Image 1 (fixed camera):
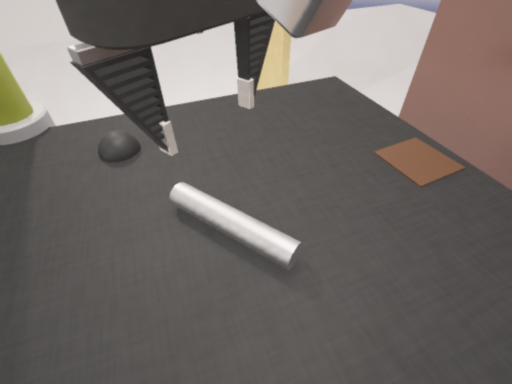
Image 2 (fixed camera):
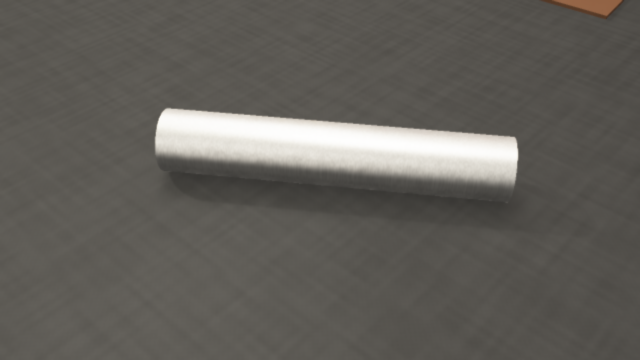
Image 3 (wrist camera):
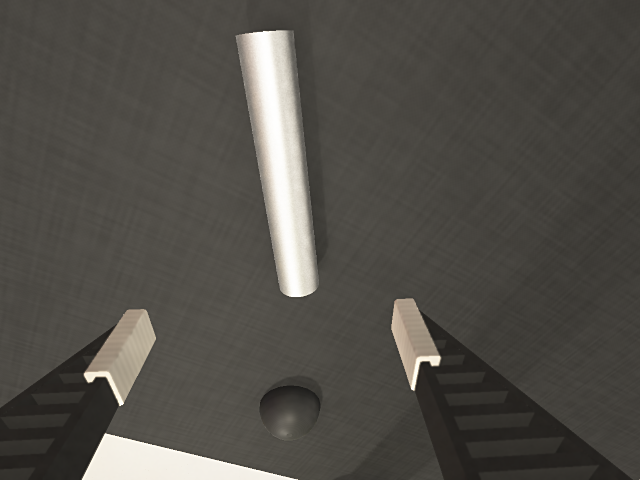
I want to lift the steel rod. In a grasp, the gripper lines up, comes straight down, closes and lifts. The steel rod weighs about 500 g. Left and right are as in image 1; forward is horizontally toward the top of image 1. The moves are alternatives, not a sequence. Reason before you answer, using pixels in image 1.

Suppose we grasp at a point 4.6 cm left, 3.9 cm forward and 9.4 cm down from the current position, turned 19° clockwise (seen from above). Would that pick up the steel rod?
Open fingertips: [150, 201] and [213, 176]
Their height above the table: 1.5 cm
Way in: clear.
The fingers overlap it by 1.0 cm from their tips.
They meet a corner or a slope.
That's too steep for friction to hold.
Answer: No

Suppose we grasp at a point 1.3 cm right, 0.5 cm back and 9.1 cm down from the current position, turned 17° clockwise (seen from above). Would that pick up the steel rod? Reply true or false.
Open fingertips: [203, 235] and [268, 201]
Their height above the table: 1.8 cm
Way in: clear.
The fingers overlap it by 0.7 cm from their tips.
They meet a corner or a slope.
That's too steep for friction to hold.
Answer: false

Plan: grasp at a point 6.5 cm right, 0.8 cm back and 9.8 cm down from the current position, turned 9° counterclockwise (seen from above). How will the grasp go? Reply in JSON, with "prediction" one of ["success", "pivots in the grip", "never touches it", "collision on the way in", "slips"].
Open fingertips: [278, 252] and [309, 201]
Their height above the table: 1.0 cm
Way in: a finger hits the steel rod at [284, 245].
Answer: {"prediction": "collision on the way in"}
